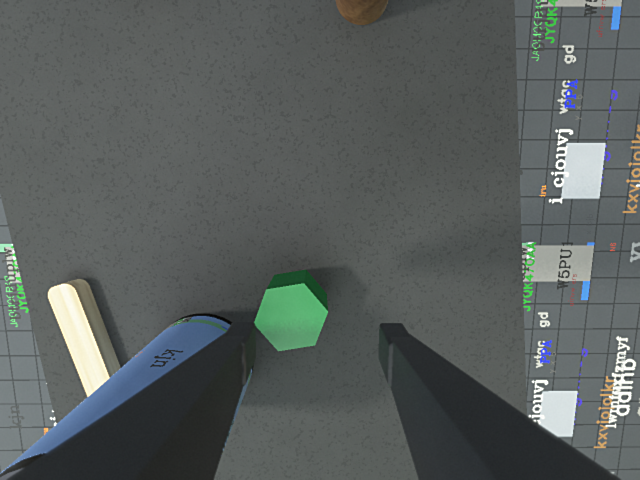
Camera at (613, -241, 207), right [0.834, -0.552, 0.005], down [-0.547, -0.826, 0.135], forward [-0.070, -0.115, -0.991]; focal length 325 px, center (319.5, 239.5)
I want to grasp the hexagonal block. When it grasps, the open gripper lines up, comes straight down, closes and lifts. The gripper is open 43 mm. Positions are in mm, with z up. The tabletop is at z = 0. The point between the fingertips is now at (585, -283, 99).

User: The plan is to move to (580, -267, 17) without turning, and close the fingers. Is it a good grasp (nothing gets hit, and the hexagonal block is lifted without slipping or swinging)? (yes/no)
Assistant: no

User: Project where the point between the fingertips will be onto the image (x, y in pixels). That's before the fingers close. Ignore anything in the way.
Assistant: (295, 263)

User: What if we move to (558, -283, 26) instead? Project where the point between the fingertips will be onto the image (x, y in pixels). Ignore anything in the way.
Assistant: (279, 309)

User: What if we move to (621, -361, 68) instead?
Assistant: (474, 403)

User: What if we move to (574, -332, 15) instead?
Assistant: (345, 353)

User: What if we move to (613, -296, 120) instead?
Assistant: (423, 359)

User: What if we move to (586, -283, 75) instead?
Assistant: (318, 316)

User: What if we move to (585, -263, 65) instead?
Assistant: (292, 271)

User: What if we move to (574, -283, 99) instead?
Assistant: (291, 357)
